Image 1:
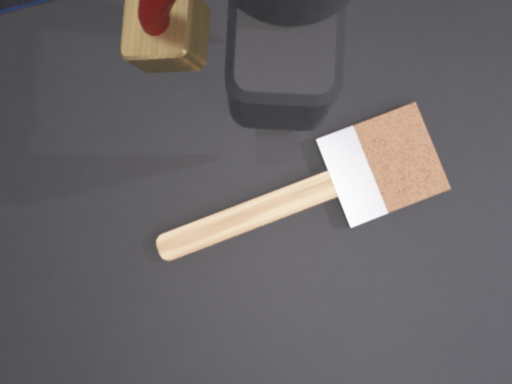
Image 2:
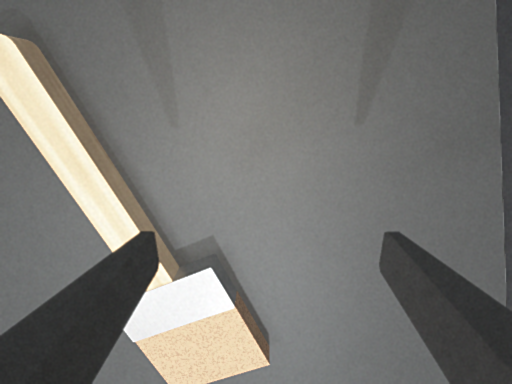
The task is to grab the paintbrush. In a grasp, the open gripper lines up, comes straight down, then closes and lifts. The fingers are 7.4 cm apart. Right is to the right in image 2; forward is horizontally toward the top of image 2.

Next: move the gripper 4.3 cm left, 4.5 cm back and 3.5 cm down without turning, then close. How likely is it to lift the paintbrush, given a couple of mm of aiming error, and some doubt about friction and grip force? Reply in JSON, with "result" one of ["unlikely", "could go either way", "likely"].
{"result": "could go either way"}

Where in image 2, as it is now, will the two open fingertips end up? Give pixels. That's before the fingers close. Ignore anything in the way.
(111, 285) and (254, 287)

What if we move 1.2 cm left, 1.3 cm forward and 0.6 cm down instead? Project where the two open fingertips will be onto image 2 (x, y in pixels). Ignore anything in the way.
(123, 203) and (342, 203)

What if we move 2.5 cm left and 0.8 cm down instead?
(97, 235) and (301, 236)

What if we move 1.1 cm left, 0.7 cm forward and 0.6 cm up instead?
(112, 238) and (357, 239)
